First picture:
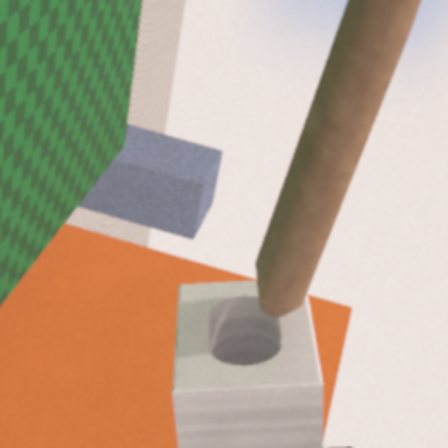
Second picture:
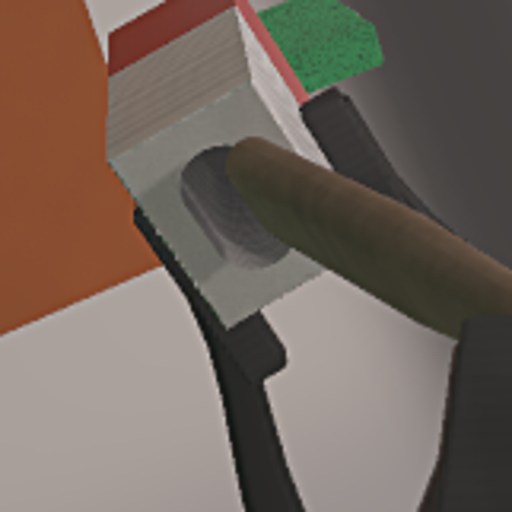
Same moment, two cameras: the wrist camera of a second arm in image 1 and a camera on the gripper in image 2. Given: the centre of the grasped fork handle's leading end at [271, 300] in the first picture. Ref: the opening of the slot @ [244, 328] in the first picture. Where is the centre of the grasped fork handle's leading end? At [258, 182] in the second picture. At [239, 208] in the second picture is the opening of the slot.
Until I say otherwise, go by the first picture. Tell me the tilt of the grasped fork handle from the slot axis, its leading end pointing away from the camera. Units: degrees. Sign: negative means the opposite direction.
-1

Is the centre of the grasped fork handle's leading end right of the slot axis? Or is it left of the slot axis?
right

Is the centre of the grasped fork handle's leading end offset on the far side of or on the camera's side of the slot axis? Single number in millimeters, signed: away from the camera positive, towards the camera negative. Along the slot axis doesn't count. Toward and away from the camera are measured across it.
3.5

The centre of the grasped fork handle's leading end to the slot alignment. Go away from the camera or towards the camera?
towards

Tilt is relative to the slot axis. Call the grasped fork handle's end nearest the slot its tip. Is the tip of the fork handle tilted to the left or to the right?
The tip is tilted to the left.

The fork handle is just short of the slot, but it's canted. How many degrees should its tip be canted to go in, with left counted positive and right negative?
-20°

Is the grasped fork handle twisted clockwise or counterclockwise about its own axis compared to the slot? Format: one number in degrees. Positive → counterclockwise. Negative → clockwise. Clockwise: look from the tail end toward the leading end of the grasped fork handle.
1
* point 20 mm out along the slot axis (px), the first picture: [238, 226]
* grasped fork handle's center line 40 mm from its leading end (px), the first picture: [351, 86]
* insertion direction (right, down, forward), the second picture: [-0.26, -0.33, 0.91]
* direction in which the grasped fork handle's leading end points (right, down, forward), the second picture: [-0.53, -0.13, 0.84]
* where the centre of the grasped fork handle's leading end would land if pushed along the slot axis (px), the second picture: [257, 173]
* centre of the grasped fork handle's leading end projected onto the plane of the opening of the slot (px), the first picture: [272, 316]

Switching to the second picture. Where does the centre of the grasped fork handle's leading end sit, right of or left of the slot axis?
right

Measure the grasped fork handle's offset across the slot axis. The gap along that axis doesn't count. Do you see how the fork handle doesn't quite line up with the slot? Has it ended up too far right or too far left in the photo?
It's ended up too far right.
